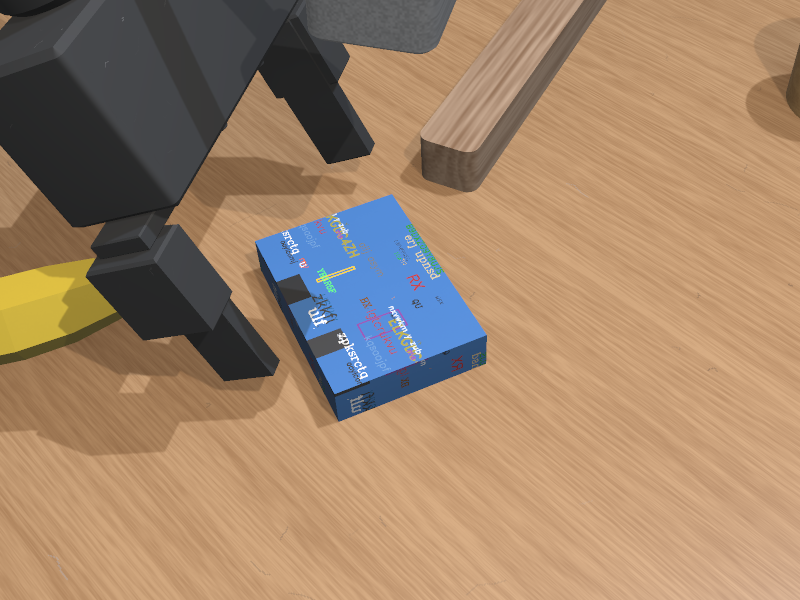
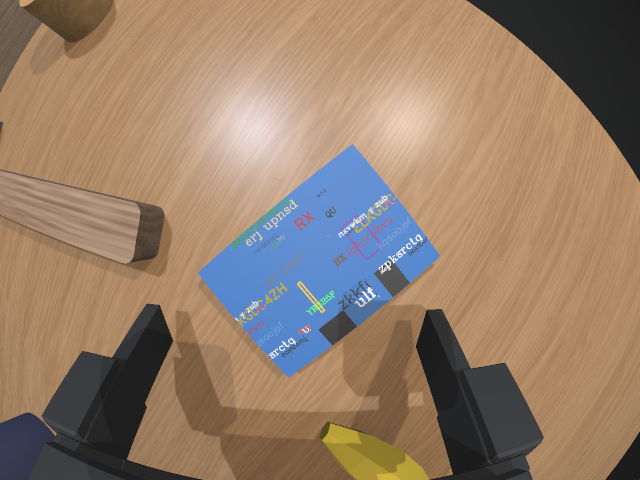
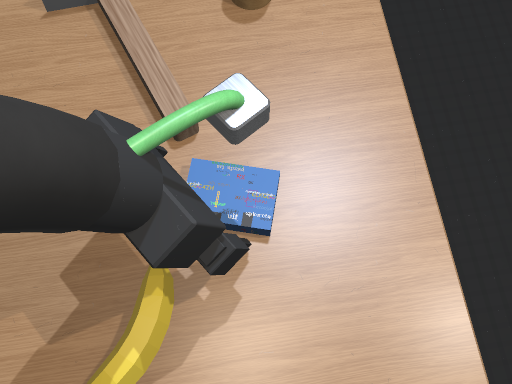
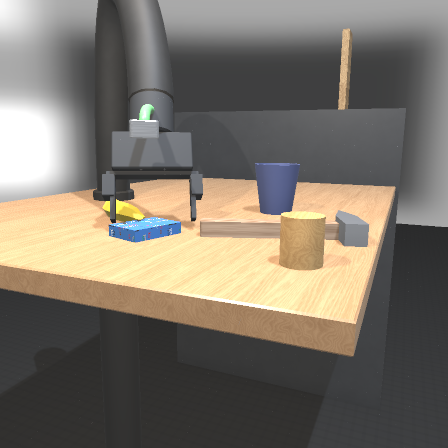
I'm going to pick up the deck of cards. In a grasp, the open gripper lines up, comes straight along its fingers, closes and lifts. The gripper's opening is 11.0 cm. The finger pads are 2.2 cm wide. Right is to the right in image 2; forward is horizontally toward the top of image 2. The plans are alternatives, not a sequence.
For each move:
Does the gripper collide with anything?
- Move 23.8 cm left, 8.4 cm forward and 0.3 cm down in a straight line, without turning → Yes
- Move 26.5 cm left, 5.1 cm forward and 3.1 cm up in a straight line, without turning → Yes
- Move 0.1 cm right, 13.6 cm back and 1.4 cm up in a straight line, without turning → Yes
